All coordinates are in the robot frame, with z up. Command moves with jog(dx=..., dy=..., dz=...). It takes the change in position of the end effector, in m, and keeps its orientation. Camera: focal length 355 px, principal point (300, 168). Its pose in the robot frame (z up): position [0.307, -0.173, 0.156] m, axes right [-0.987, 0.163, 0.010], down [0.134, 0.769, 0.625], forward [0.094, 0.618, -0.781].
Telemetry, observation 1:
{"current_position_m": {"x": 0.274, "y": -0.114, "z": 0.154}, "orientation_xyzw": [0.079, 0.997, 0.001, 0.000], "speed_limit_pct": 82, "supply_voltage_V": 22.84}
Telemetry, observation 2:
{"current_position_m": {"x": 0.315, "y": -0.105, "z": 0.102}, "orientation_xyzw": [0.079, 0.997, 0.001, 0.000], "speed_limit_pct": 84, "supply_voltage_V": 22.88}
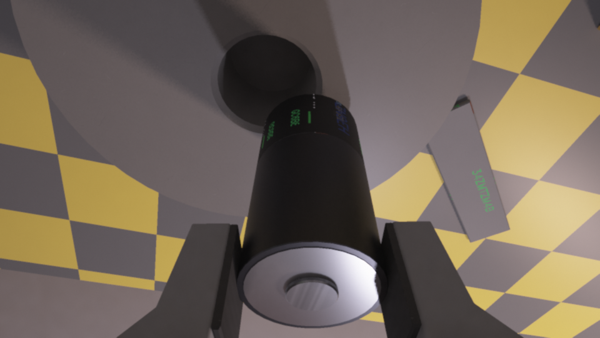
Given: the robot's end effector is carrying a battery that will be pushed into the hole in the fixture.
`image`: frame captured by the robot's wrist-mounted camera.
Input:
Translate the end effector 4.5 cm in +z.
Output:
jog(dx=0.000, dy=0.000, dz=0.045)
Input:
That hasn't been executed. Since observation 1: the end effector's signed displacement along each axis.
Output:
{"x": 0.041, "y": 0.009, "z": -0.052}
